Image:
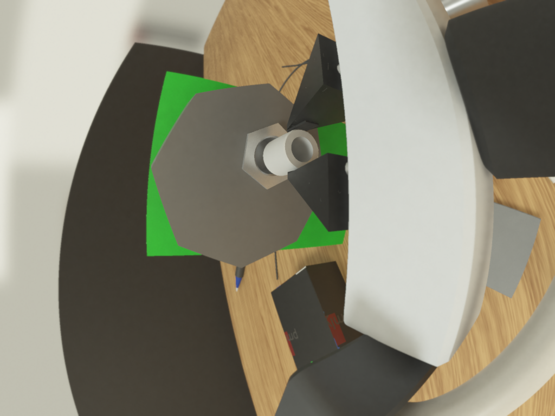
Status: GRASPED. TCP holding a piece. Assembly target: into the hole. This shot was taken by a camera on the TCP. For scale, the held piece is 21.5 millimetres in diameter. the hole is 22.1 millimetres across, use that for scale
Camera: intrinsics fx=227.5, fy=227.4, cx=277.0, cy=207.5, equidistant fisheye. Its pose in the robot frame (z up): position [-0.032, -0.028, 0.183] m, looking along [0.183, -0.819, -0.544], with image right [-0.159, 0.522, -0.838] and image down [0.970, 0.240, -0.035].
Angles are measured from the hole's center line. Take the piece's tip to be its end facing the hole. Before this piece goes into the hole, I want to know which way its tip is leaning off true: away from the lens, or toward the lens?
Away from the lens
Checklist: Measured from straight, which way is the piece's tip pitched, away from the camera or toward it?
The tip is pitched 3° away from the camera.
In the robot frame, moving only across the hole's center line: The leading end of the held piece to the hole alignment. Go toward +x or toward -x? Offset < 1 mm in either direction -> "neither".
neither
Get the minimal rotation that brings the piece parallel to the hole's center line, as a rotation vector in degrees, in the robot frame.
[-4, 0, -13]
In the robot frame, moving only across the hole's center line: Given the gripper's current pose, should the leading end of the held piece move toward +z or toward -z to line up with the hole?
+z
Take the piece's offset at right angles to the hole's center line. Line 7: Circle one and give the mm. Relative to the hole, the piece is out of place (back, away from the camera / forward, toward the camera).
Back, away from the camera, 2 mm
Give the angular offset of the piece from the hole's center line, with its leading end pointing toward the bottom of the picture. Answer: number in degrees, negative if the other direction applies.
+13
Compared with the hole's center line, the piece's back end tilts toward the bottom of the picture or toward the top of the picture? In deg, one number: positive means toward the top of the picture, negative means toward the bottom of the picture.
+13
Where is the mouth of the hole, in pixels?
(272, 155)
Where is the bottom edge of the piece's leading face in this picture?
(280, 175)
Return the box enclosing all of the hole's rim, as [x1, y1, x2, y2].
[255, 137, 288, 174]
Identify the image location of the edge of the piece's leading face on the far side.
(295, 158)
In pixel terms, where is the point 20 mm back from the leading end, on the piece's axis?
(299, 150)
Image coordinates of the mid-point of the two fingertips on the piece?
(293, 152)
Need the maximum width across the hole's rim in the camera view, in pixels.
37 px
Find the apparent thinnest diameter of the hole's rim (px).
32 px
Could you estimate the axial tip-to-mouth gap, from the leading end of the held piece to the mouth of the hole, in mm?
4 mm
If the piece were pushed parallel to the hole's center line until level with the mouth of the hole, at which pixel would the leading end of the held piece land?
(276, 157)
